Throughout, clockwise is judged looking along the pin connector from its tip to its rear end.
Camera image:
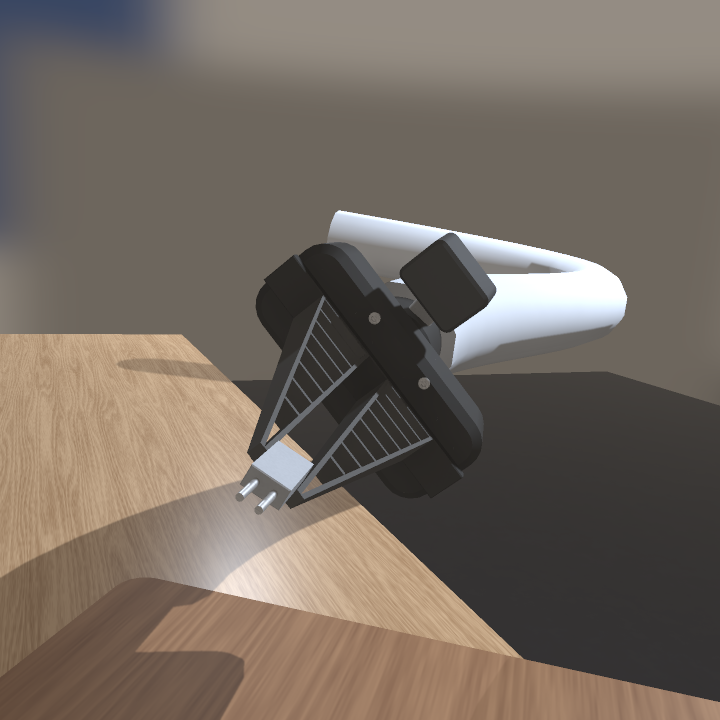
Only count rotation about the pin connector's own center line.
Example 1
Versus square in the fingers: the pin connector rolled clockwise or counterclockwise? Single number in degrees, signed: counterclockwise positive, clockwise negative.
+20

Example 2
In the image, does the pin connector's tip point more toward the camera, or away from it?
Toward

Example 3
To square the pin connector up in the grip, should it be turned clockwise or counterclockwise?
Clockwise
